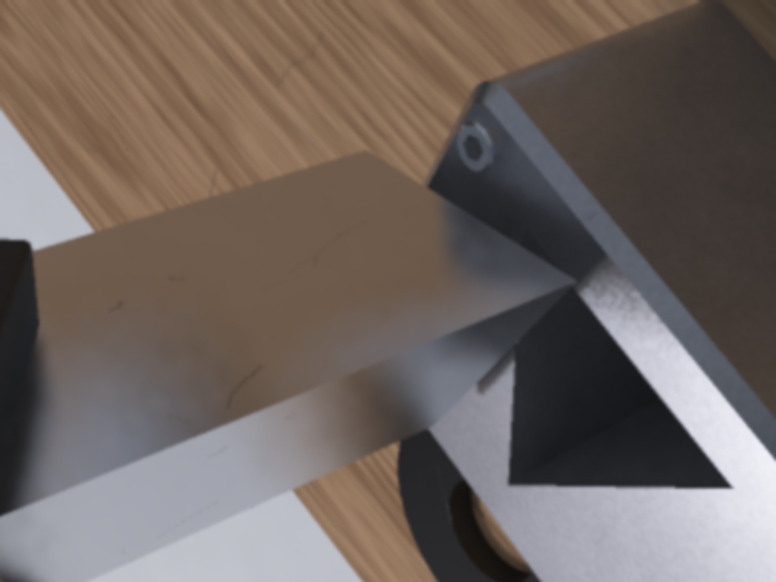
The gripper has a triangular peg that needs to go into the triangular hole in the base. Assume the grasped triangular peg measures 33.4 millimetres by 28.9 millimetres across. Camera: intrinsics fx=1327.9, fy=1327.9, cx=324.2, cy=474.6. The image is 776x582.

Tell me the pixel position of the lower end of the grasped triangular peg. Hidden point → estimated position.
[453, 288]
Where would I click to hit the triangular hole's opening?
[581, 401]
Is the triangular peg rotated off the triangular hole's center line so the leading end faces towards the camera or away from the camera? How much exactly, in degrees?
away, 2°
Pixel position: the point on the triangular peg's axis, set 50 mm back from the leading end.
[52, 443]
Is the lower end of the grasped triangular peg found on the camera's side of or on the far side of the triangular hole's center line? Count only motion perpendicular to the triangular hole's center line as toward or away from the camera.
far side
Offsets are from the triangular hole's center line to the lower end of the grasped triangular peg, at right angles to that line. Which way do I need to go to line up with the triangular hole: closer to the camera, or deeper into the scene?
Closer to the camera.
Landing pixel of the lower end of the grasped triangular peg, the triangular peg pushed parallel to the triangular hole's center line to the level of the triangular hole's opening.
[482, 274]
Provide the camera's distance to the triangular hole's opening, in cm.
14.8 cm
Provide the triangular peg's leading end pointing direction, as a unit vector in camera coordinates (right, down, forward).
[0.79, -0.36, 0.50]
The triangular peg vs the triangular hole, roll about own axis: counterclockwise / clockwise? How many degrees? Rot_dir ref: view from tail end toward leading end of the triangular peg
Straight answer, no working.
counterclockwise, 25°
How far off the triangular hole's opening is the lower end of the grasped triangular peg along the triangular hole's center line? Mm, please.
4.5 mm
